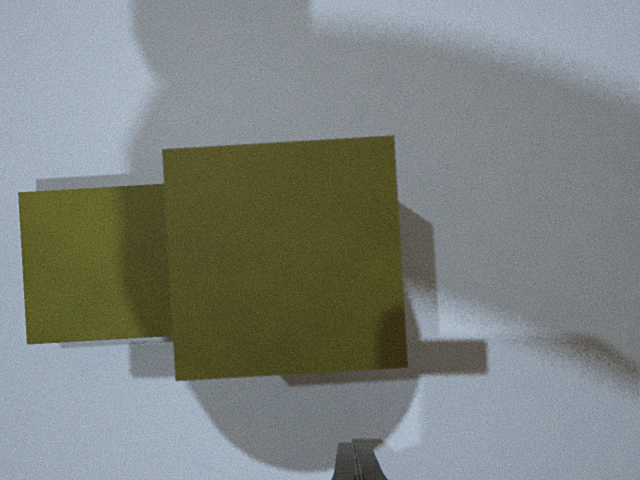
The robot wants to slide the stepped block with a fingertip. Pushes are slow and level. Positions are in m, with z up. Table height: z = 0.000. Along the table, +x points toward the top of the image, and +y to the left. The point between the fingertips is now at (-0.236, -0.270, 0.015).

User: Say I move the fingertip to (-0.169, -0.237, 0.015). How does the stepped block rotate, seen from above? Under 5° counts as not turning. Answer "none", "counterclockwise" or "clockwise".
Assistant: none
